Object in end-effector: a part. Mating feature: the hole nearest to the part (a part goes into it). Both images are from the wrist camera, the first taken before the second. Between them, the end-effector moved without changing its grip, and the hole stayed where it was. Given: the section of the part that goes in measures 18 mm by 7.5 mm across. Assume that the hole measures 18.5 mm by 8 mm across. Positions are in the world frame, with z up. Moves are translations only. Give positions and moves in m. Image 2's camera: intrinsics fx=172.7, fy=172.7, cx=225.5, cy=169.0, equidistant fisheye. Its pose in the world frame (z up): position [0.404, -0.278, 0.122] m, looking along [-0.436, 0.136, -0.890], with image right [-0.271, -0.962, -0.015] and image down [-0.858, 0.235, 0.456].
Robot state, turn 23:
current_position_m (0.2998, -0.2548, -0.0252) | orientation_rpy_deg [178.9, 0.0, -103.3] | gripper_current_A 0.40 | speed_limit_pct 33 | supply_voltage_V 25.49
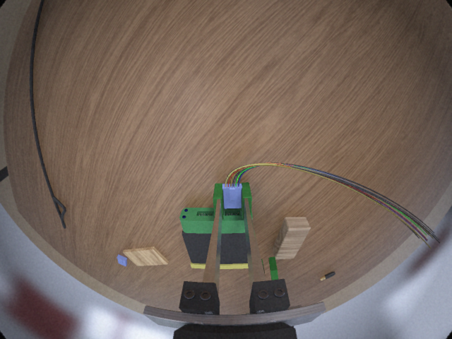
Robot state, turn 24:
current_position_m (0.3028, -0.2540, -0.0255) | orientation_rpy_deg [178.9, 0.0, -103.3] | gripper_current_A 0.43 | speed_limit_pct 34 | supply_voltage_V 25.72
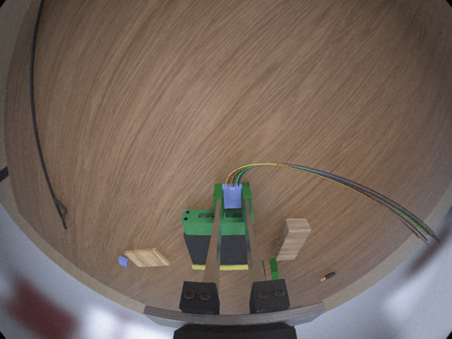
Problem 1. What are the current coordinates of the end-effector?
(0.3028, -0.2540, -0.0255)
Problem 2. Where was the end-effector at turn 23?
(0.2998, -0.2548, -0.0252)
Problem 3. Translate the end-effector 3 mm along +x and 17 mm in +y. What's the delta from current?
(0.0030, 0.0170, 0.0000)
